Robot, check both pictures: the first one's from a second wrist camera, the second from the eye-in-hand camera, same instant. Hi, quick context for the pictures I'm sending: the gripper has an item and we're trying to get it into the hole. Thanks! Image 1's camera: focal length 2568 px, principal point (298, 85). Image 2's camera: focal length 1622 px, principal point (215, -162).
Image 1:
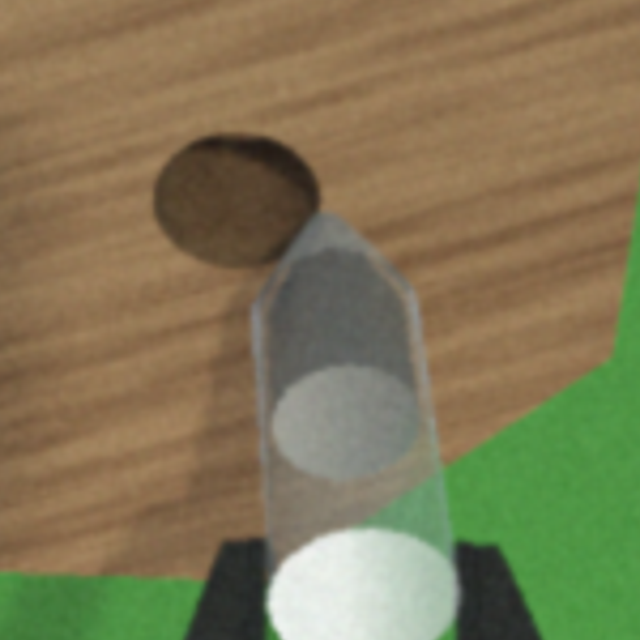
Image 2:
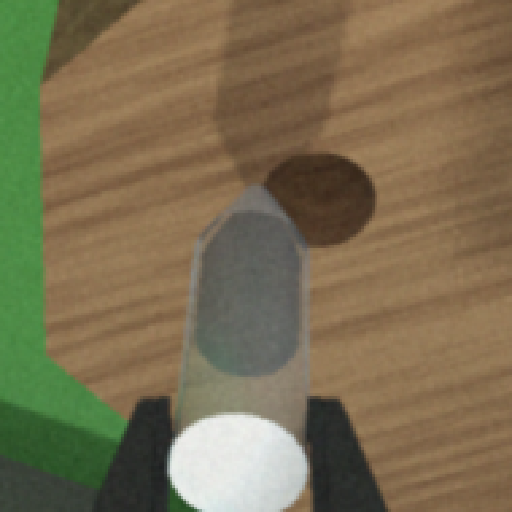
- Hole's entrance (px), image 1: (236, 201)
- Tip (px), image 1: (326, 227)
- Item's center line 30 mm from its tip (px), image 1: (355, 507)
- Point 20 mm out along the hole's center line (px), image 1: (233, 376)
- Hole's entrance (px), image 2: (317, 200)
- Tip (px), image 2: (256, 196)
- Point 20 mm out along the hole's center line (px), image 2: (326, 327)
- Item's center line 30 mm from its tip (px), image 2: (242, 398)
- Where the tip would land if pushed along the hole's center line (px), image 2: (255, 189)
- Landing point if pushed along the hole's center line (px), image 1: (326, 218)
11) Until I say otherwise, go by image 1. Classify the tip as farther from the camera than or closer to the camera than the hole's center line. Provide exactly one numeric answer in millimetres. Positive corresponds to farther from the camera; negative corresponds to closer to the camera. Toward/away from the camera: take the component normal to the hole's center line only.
2
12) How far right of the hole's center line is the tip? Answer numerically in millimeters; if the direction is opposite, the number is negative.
7
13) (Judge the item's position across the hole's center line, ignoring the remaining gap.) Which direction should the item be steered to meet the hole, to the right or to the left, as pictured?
It should be steered to the left.
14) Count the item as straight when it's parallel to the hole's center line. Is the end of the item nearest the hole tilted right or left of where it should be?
left
